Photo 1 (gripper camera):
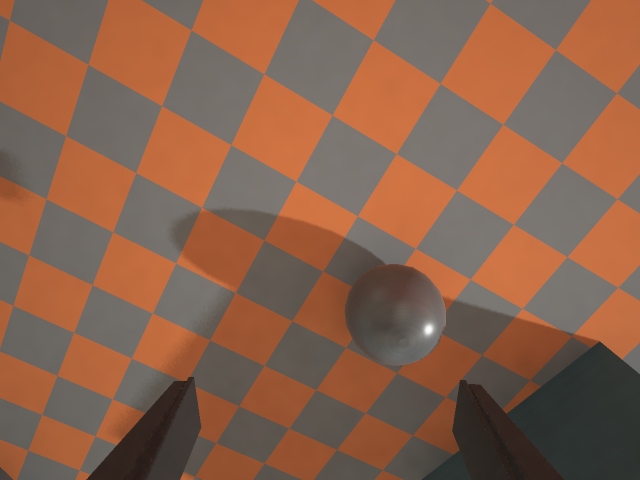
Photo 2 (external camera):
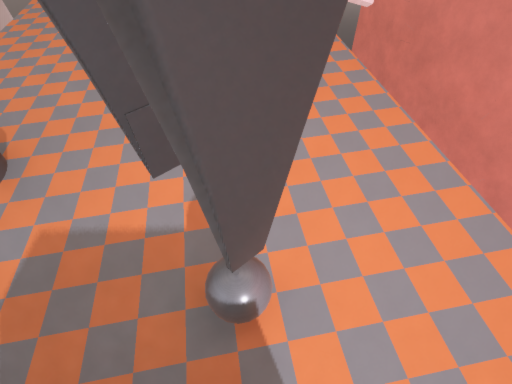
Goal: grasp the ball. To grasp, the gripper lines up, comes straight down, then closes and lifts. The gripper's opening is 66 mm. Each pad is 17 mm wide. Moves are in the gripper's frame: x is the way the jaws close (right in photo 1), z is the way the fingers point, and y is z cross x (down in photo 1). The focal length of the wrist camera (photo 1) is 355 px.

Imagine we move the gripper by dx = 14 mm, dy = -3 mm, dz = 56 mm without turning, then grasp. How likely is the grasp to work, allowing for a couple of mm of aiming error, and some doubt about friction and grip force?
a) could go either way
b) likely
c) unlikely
b
